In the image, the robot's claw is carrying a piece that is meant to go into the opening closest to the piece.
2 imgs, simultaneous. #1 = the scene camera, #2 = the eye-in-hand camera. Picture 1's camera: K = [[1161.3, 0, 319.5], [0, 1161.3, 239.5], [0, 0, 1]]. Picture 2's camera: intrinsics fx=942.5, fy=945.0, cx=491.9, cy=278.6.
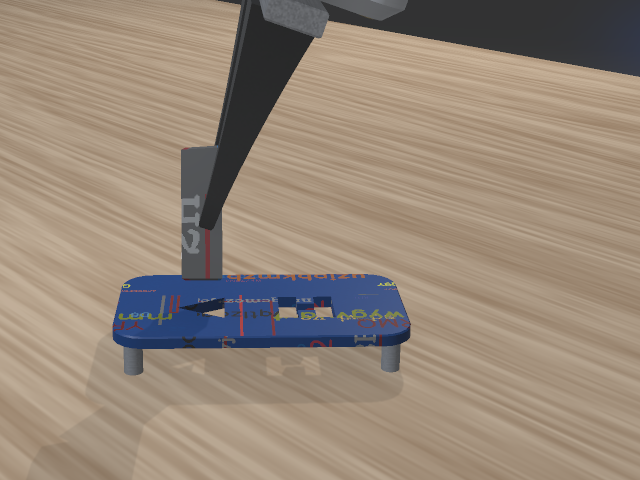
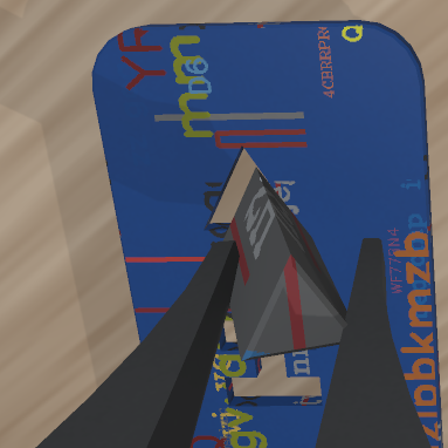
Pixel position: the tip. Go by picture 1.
(209, 280)

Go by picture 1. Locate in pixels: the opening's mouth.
(208, 307)

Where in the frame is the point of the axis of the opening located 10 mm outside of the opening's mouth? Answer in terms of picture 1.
(208, 273)

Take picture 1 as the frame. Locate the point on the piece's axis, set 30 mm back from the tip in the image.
(208, 171)

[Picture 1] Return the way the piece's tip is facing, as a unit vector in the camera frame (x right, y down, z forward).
[0.01, 1.00, -0.03]

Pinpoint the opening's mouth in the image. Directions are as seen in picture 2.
(249, 202)

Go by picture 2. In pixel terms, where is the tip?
(262, 217)

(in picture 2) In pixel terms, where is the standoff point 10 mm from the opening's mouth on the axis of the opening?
(230, 225)

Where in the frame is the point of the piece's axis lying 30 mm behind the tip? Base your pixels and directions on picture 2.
(290, 298)

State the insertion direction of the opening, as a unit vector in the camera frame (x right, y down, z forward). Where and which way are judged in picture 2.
[0.02, -0.39, 0.92]

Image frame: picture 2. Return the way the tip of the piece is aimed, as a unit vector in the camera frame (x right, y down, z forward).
[-0.32, -0.36, 0.88]

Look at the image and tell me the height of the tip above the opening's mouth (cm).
0.66 cm

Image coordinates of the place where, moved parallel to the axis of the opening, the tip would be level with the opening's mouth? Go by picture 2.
(273, 202)

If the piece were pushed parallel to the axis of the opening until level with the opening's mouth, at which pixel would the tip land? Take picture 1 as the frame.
(209, 302)

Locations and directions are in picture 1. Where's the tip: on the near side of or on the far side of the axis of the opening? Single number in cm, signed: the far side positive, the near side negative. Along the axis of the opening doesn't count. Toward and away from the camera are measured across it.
0.36

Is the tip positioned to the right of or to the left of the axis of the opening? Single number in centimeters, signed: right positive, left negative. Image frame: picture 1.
0.01

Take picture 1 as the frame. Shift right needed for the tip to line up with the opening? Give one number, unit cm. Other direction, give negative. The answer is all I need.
-0.01

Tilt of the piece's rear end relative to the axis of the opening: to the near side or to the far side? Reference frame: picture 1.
far side
